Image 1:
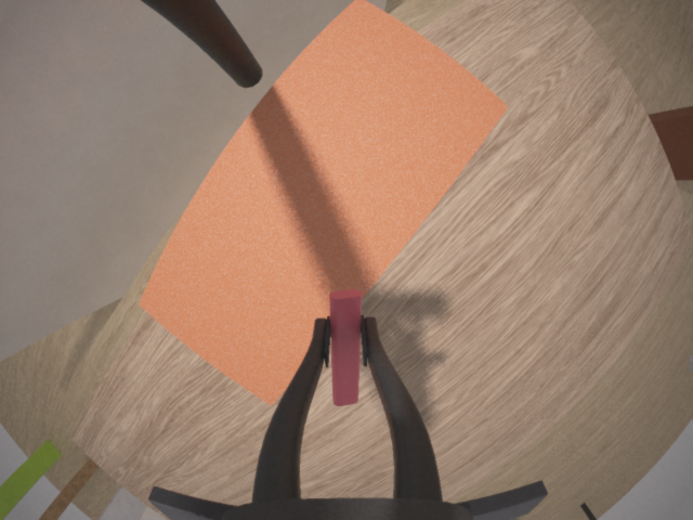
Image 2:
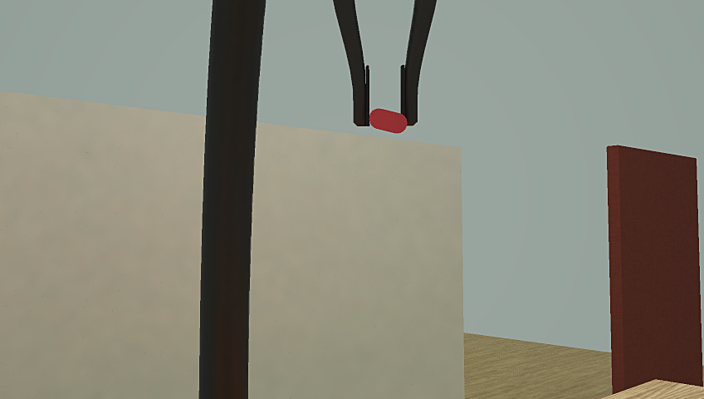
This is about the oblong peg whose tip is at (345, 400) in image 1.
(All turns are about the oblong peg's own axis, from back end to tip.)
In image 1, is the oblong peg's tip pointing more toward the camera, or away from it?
Away
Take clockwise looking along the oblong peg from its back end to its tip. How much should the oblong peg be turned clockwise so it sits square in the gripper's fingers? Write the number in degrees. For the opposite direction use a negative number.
14
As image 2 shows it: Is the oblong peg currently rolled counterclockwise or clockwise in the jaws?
Clockwise
